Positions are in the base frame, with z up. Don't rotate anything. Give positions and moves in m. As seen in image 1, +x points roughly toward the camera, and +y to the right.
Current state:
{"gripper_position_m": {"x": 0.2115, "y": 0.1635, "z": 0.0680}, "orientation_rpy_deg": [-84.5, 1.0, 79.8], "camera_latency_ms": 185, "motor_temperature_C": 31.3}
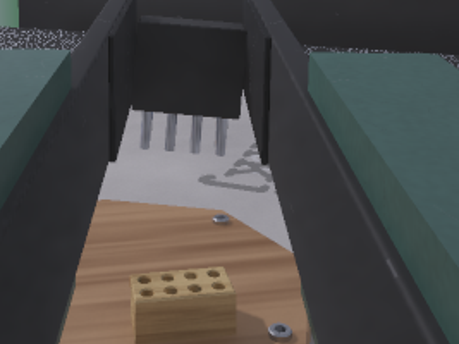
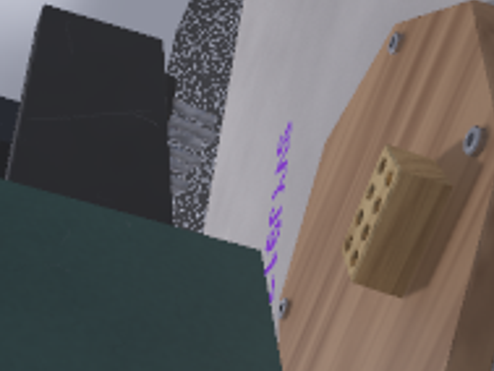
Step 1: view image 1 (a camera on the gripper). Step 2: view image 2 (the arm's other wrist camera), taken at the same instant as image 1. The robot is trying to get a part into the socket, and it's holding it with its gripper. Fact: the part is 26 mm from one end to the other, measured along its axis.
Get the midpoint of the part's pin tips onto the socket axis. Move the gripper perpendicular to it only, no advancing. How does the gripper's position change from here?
{"x": -0.0042, "y": 0.0003, "z": 0.0000}
